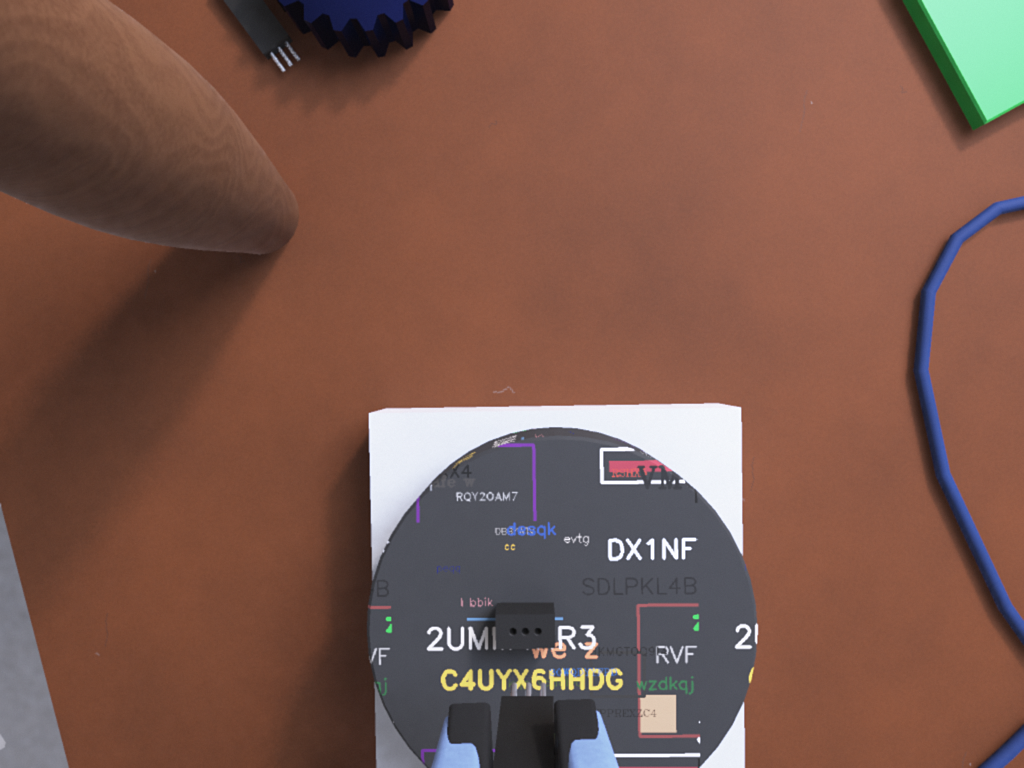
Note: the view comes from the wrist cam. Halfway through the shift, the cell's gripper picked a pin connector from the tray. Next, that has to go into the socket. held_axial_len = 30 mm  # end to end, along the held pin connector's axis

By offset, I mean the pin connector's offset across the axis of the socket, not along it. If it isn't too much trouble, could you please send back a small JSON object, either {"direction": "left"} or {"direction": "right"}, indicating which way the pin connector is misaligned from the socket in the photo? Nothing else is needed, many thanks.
{"direction": "right"}
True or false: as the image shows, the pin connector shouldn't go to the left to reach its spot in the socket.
False
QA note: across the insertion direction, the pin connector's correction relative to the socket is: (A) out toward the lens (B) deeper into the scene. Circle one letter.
A
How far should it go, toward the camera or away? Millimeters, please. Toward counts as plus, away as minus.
+2 mm
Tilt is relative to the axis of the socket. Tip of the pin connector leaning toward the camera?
Yes
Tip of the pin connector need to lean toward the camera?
No
